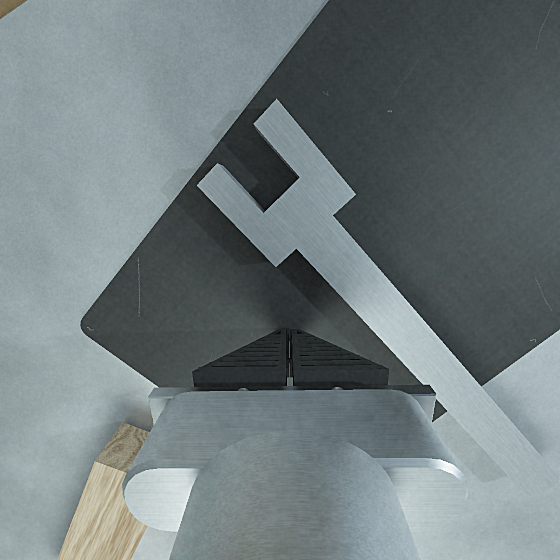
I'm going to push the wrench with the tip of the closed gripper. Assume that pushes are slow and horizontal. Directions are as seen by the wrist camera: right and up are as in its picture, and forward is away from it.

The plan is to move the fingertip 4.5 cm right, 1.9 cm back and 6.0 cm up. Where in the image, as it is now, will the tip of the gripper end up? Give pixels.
(380, 226)

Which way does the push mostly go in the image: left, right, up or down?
up

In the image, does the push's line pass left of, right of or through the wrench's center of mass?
Left of it

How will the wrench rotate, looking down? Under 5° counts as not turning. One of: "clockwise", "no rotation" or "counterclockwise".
clockwise

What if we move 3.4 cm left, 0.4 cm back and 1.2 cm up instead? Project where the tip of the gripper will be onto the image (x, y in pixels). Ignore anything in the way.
(228, 316)
